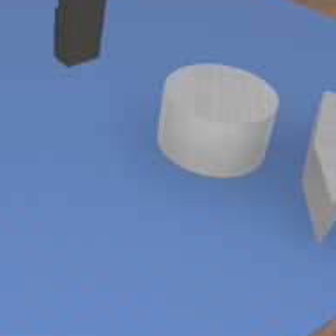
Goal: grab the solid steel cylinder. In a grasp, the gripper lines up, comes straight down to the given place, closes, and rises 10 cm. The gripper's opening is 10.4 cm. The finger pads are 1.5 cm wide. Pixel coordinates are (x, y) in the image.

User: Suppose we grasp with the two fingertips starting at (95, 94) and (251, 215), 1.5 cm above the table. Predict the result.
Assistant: The fingers miss it, and close on air.
